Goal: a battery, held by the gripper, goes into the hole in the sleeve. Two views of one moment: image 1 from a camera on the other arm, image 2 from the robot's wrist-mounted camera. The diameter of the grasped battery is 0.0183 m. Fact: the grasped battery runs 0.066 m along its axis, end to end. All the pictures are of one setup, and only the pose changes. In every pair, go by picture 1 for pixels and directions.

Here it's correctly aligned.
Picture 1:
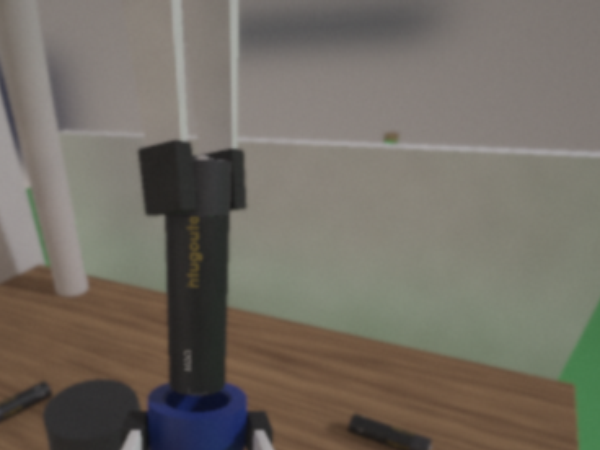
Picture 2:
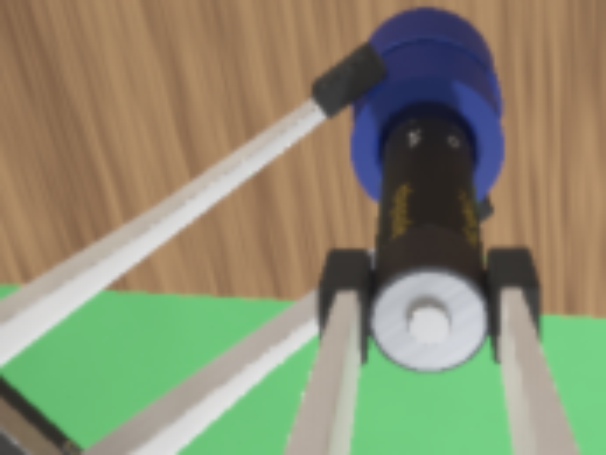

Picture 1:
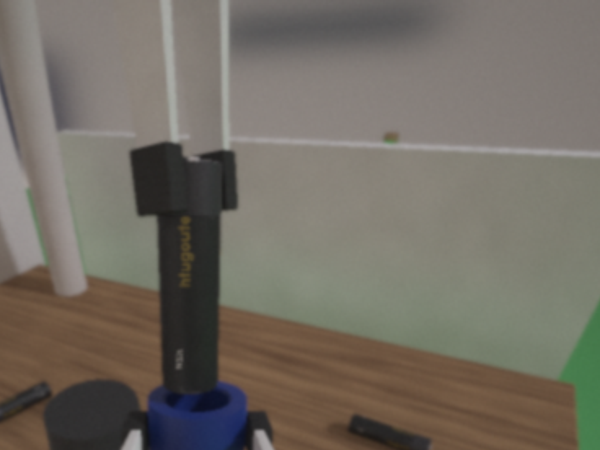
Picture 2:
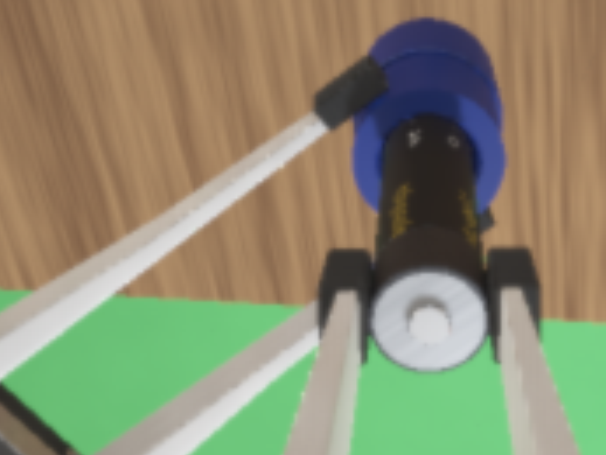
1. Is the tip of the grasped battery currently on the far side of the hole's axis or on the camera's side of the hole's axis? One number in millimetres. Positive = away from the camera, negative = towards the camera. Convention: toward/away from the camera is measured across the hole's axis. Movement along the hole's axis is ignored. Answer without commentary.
1.4
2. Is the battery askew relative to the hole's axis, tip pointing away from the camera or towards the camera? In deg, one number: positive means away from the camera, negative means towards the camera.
0
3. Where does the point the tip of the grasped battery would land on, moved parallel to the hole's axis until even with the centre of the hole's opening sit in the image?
[190, 395]
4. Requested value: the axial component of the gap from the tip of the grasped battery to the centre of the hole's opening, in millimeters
4.1

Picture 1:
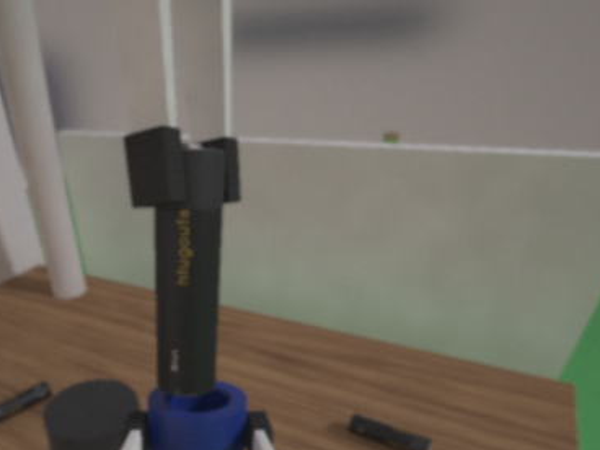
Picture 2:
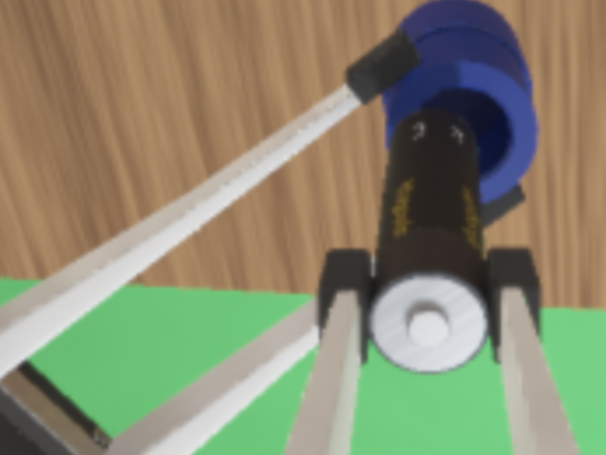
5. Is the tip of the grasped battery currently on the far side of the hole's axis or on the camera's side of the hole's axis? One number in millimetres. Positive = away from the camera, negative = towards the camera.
-5.1
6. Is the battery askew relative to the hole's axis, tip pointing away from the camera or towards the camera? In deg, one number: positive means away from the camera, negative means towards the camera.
2
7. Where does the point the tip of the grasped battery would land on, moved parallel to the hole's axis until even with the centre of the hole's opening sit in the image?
[186, 403]
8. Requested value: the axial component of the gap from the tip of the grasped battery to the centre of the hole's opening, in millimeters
6.5

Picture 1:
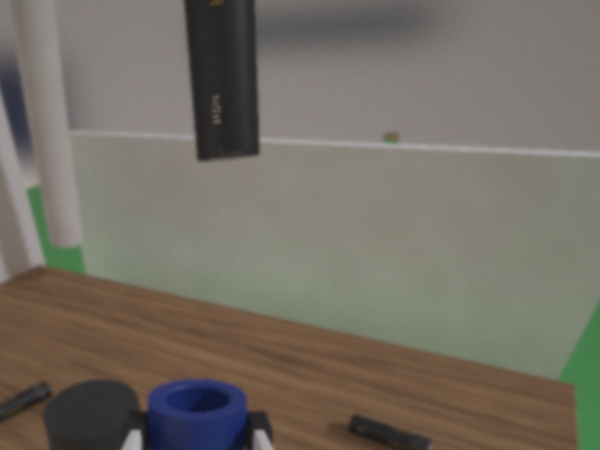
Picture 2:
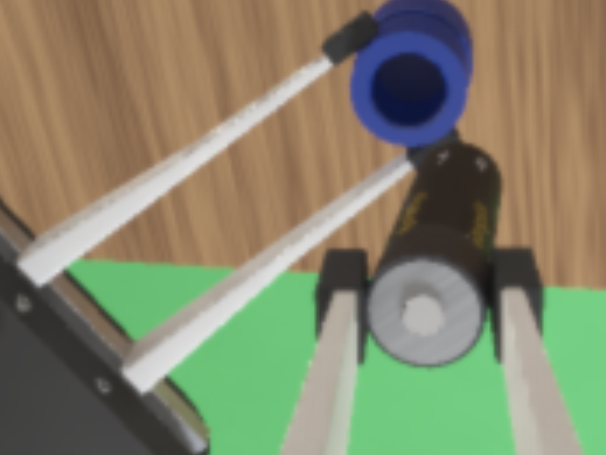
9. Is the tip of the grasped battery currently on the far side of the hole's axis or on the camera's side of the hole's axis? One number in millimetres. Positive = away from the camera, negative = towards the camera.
11.8
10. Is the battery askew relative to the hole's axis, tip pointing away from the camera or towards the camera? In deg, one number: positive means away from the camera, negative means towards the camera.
1
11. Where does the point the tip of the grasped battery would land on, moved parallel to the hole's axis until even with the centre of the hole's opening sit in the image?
[223, 383]
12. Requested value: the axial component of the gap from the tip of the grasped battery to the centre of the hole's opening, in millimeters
70.7

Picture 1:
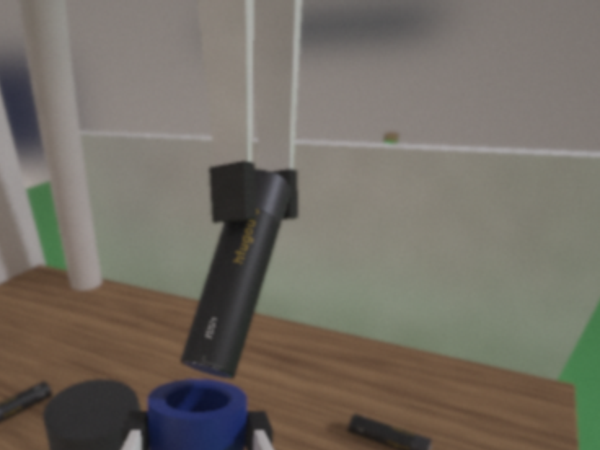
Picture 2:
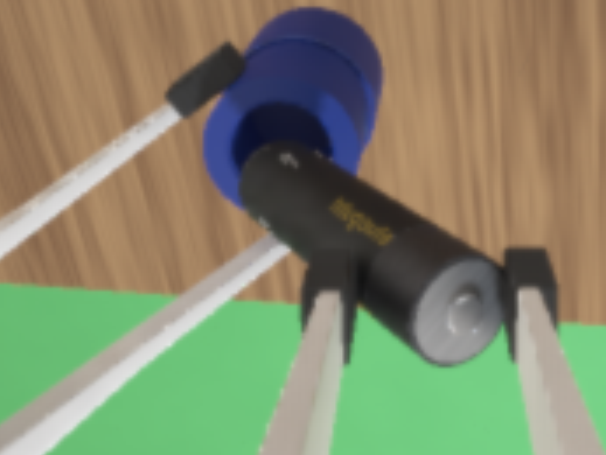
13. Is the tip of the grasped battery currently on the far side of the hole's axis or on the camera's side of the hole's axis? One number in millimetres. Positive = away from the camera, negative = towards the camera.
-0.6
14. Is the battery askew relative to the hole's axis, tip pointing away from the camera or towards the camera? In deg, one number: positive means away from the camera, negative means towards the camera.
-29
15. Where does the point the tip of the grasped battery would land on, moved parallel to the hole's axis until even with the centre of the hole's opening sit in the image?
[206, 398]
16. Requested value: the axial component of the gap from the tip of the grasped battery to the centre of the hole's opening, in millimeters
9.7

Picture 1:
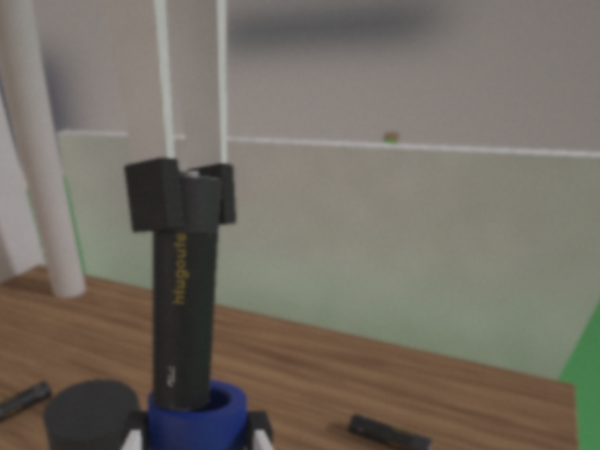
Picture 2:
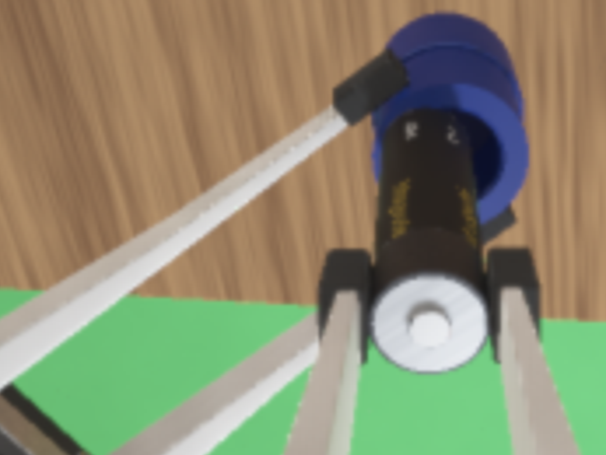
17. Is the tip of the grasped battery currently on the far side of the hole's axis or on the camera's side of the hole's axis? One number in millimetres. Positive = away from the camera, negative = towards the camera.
-2.5
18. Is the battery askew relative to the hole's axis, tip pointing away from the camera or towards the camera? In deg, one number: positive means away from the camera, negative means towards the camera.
1
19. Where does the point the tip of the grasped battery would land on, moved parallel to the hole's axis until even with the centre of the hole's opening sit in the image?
[181, 400]
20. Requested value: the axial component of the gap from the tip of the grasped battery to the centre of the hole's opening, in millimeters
0.5
